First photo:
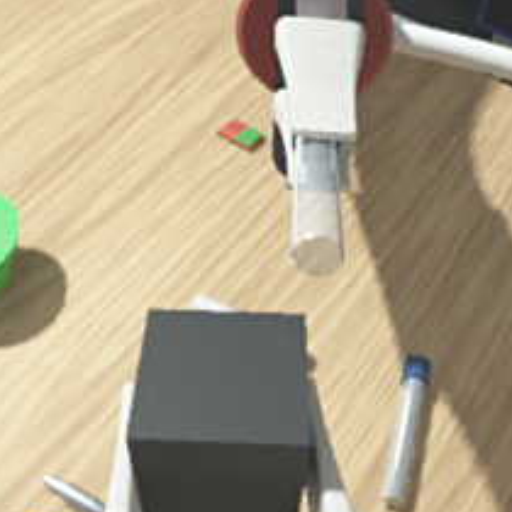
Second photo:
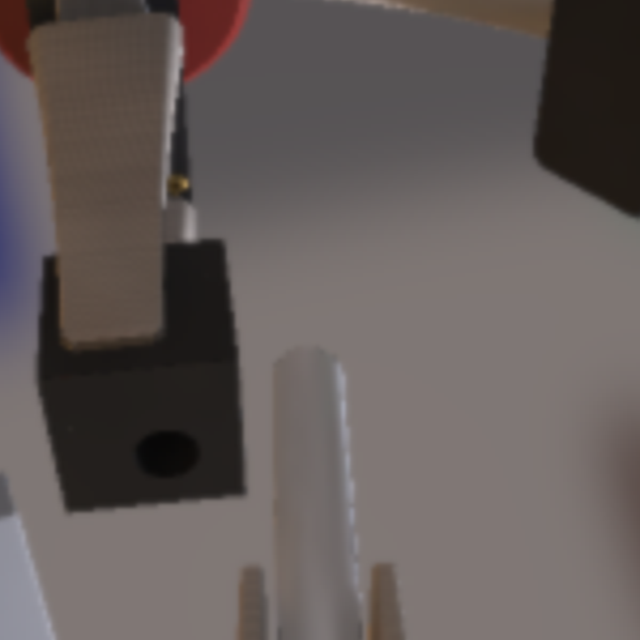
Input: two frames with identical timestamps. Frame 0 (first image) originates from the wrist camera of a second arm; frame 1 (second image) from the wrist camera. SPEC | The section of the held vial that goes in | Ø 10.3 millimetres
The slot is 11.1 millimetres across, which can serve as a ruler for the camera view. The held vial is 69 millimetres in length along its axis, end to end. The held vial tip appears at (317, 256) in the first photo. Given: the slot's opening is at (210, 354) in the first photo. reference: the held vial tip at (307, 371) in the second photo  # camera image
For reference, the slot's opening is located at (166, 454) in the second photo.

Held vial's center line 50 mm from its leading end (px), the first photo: (315, 154)
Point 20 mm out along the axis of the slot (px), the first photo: (215, 292)
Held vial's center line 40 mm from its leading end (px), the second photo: (316, 574)
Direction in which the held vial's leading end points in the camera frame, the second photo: [-0.02, -0.76, 0.65]
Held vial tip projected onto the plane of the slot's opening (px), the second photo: (302, 345)
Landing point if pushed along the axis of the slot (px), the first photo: (319, 276)

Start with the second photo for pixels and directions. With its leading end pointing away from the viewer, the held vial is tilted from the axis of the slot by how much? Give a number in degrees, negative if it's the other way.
+3

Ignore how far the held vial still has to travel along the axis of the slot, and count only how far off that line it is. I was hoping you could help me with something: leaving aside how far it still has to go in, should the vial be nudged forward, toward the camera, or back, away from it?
back

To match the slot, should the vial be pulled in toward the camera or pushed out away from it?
Pushed out

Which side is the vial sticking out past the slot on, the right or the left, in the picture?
right

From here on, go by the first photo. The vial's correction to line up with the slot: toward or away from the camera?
Away

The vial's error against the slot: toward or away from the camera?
Toward
